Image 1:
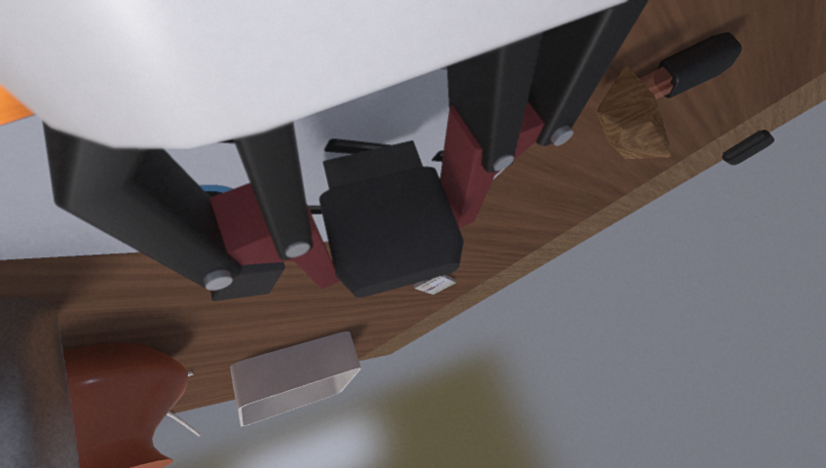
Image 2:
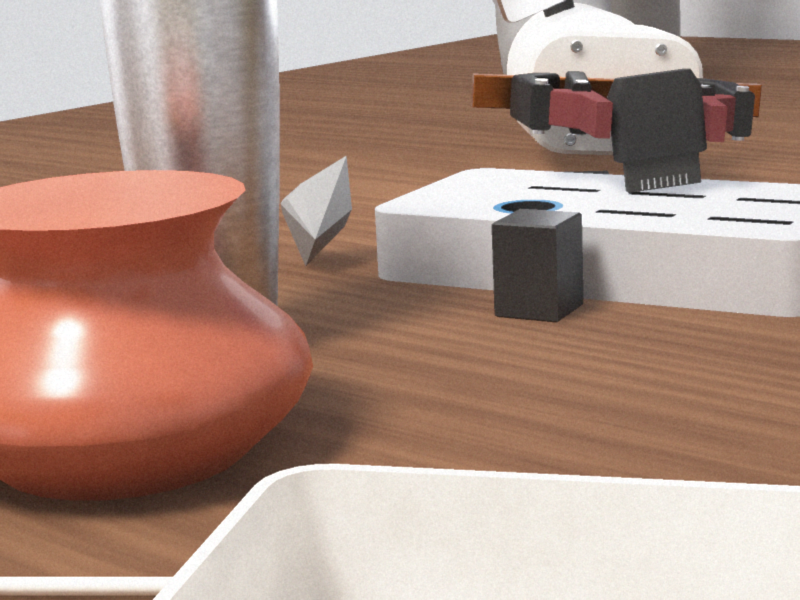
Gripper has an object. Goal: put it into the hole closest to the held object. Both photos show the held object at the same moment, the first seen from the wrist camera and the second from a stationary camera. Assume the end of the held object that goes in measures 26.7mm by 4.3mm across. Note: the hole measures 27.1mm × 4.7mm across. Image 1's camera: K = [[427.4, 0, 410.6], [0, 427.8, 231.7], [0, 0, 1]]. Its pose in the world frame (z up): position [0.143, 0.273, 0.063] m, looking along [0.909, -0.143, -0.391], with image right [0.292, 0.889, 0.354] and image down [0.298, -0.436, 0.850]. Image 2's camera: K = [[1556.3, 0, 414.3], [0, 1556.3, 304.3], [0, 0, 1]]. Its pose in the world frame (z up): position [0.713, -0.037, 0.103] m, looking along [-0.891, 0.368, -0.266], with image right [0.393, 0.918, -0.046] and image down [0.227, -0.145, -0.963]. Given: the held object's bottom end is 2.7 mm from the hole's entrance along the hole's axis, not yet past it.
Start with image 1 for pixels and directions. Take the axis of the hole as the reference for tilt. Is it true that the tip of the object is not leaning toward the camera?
Yes

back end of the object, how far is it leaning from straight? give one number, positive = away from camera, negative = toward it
-4°

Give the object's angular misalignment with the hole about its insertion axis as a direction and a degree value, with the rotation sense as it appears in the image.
anticlockwise 33 deg

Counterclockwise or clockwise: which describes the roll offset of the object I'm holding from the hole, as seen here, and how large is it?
Counterclockwise, 33°.

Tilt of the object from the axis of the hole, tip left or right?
Right
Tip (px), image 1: (369, 154)
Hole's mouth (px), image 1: (369, 149)
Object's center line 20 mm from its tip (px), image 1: (386, 211)
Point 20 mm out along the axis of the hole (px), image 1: (392, 205)
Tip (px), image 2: (663, 187)
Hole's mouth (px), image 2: (666, 195)
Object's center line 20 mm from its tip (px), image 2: (658, 131)
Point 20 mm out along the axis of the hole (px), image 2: (666, 139)
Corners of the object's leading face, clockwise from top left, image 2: (625, 191), (698, 181), (701, 182), (627, 193)
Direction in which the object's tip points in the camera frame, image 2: [0.13, 0.97, 0.22]
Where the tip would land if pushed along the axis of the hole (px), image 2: (663, 194)
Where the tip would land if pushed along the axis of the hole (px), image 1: (366, 147)

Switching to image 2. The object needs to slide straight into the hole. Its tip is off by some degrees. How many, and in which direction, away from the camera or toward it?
2 degrees, toward the camera.
